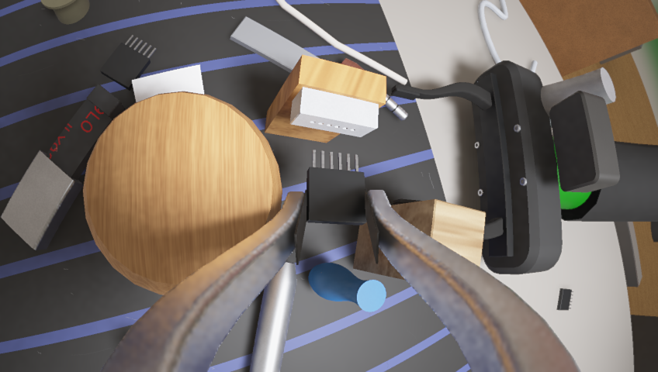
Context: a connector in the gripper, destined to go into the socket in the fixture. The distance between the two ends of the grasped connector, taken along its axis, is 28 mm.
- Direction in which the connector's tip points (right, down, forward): [-0.01, -0.94, 0.33]
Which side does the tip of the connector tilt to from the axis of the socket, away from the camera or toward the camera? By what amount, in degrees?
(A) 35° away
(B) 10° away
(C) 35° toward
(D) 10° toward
B
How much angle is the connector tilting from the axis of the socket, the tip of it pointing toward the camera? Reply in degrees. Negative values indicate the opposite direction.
-10
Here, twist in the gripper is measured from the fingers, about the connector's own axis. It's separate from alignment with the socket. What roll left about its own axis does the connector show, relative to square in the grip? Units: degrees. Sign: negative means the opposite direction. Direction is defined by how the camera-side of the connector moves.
-18
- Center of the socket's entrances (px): (333, 126)
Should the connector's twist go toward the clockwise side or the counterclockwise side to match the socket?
clockwise
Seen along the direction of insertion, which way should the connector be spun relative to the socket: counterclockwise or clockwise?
It should be spun clockwise.
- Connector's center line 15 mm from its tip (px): (336, 188)
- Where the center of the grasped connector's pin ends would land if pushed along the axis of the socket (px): (337, 127)
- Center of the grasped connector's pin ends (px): (335, 152)
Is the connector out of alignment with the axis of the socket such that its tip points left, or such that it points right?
Left
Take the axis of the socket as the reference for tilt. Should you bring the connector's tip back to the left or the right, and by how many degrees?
The right, 4°
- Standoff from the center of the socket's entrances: 11 mm
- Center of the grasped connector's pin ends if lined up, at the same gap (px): (331, 151)
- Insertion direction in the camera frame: [0.07, -0.98, 0.17]
